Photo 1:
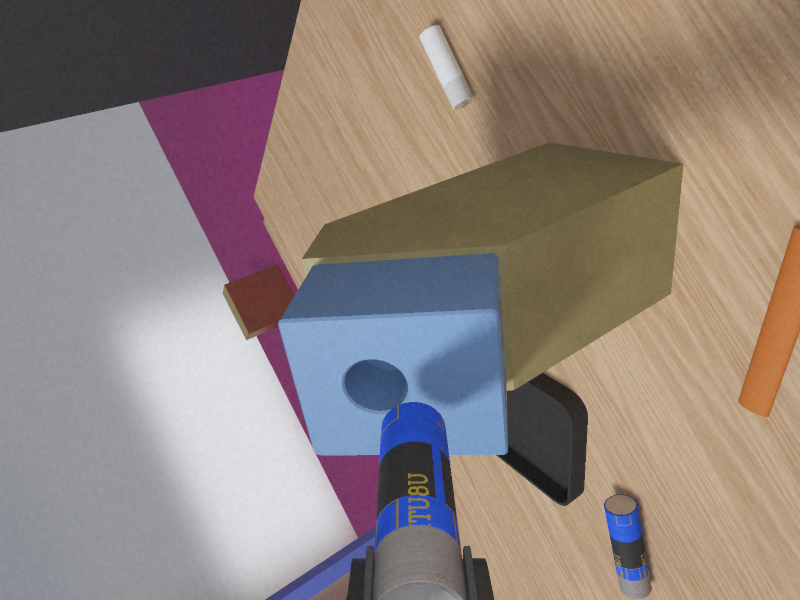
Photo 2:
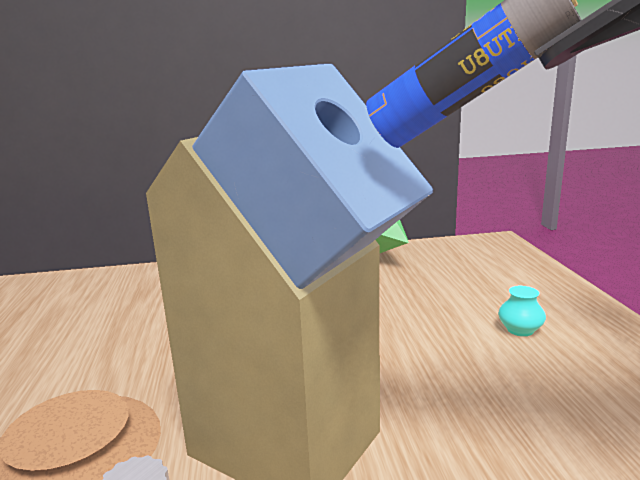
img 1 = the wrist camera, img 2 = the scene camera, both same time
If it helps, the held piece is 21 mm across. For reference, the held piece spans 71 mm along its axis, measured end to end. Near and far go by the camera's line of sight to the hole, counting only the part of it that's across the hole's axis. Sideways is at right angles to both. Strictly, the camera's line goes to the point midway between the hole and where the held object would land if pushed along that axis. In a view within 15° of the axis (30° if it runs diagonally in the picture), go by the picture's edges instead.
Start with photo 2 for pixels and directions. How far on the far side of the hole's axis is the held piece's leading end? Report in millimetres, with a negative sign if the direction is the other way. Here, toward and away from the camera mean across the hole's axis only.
-8.4
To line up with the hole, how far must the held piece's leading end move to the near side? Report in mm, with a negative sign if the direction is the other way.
-8.4
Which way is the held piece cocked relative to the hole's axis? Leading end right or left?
Left
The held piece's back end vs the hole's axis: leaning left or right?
Right
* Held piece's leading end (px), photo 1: (413, 429)
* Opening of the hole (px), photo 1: (375, 387)
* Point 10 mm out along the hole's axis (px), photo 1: (370, 405)
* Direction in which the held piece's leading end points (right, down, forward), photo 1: [0.00, -0.37, 0.93]
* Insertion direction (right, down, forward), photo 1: [0.14, -0.50, 0.86]
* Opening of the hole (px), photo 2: (339, 121)
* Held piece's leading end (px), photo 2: (383, 124)
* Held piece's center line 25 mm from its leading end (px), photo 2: (440, 84)
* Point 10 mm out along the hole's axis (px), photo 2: (355, 104)
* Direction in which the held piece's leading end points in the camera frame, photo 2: [-0.73, 0.43, 0.52]
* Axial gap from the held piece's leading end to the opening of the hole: 16.2 mm
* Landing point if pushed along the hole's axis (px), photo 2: (356, 151)
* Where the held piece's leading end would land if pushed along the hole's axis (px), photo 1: (418, 397)
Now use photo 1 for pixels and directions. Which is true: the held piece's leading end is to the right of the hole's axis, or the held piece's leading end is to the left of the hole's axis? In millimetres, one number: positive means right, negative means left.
15.5
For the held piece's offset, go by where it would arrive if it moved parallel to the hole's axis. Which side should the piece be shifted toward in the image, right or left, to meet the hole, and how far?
Left, 15.5 mm
